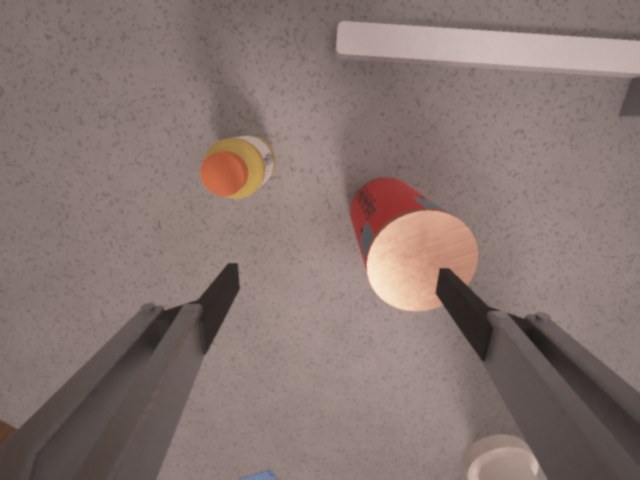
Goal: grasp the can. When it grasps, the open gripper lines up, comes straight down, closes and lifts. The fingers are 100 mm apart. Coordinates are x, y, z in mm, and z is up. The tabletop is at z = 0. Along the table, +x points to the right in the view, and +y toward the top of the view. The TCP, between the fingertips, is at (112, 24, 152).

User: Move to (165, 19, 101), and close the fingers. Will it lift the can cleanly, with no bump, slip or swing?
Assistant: Yes

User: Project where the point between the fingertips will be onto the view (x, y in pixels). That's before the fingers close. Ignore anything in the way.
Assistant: (414, 249)

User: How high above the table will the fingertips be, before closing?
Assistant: 101 mm

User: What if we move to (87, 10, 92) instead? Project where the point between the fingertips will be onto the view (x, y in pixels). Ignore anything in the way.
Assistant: (298, 255)

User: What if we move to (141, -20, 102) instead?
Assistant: (375, 300)

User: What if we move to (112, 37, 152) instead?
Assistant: (338, 254)

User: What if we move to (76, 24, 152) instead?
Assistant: (267, 278)
